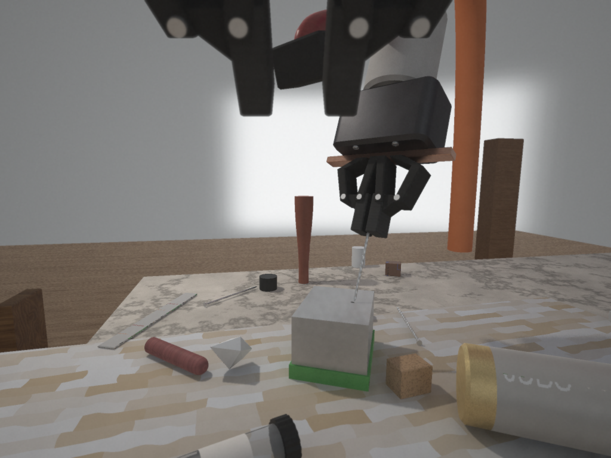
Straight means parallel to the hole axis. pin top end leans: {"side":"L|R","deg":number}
{"side":"R","deg":10.0}
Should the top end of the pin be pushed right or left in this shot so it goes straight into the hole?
Left.
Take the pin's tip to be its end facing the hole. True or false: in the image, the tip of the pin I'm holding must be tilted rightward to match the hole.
True
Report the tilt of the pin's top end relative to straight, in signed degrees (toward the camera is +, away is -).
-19.5°
